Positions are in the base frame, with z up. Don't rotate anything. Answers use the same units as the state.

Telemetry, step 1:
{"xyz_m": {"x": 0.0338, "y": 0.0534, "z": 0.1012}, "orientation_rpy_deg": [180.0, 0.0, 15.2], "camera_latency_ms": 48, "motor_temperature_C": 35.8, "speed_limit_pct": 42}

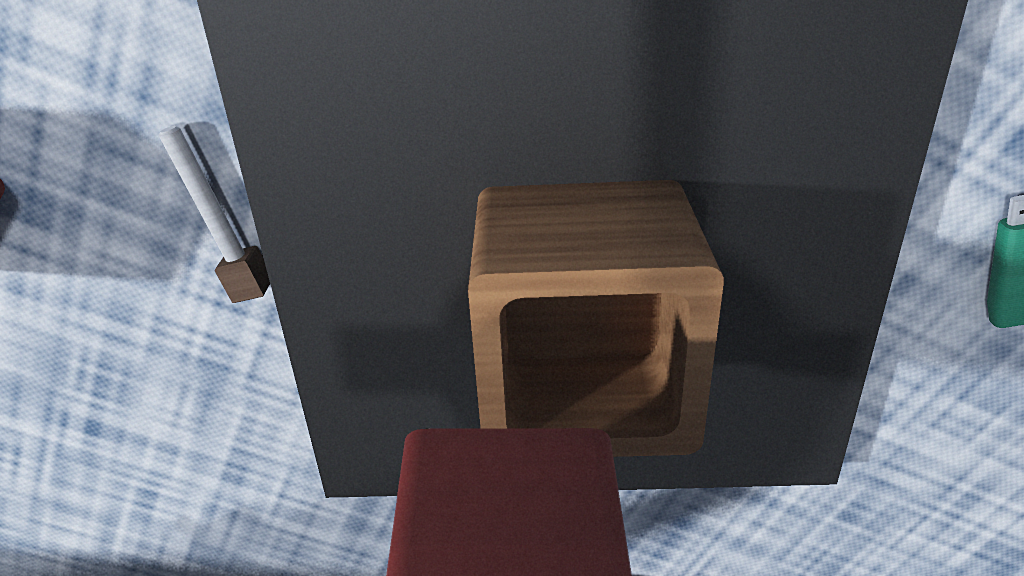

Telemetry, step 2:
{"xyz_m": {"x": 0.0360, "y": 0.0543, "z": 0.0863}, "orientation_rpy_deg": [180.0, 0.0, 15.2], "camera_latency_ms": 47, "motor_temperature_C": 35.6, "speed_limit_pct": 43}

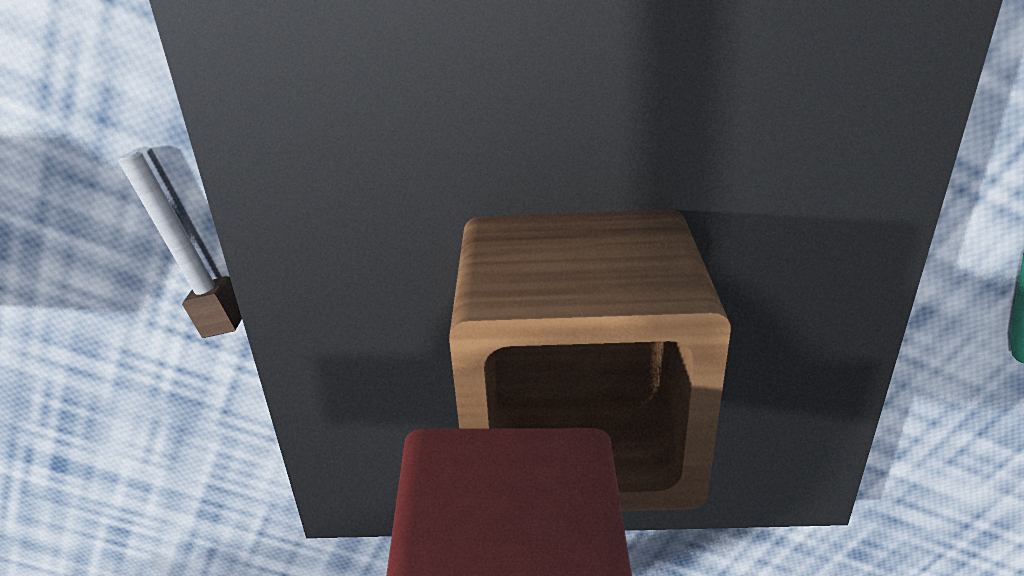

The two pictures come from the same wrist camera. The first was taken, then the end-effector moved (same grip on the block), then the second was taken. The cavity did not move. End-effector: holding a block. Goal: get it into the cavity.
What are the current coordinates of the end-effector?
{"x": 0.0360, "y": 0.0543, "z": 0.0863}
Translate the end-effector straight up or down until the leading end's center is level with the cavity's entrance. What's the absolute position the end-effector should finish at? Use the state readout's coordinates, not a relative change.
{"x": 0.0360, "y": 0.0543, "z": 0.0751}
